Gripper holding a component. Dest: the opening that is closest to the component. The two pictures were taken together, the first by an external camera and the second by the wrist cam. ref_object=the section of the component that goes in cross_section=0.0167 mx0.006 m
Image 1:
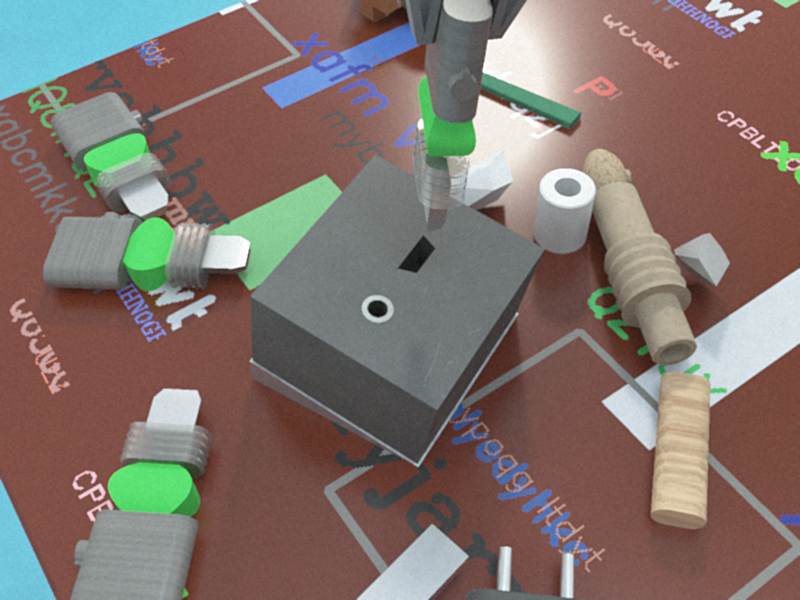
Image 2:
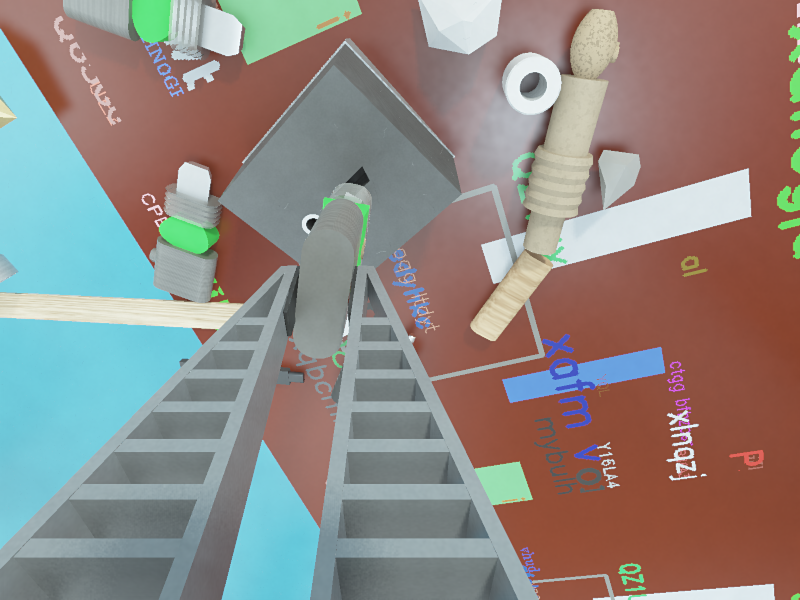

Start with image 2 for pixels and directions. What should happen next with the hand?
Tilt the component's rear end 3° to the right and 11° away from the viewer, pivoting on its tip. Twist it 35° clockwise, as seen from its rear end. Move the component 1.5 mm to the left and 1.0 mm toward the viewer. Then slide it straight in.
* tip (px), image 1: (432,219)
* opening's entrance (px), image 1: (418,256)
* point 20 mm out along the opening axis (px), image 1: (427,219)
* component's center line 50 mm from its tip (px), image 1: (450,81)
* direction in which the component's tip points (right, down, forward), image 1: [-0.07, 0.69, 0.72]
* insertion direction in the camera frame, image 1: [-0.12, 0.53, 0.84]
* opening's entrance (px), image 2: (353,185)
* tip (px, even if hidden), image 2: (352,212)
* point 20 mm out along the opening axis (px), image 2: (349,207)
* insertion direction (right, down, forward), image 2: [0.01, -0.59, 0.81]
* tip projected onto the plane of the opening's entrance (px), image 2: (356,188)
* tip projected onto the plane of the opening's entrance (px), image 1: (422,258)
